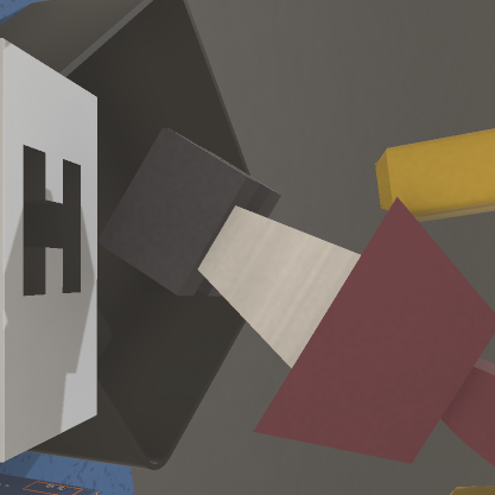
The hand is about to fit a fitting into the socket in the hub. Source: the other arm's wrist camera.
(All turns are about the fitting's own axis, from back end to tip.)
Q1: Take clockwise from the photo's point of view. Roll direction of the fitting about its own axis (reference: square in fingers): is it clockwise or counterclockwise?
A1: Clockwise
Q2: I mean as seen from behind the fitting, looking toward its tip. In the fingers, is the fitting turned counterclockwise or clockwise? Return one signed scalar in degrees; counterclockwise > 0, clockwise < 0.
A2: -3
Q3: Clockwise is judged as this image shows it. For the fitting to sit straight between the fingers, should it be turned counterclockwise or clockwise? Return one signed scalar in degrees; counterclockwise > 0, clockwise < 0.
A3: +3
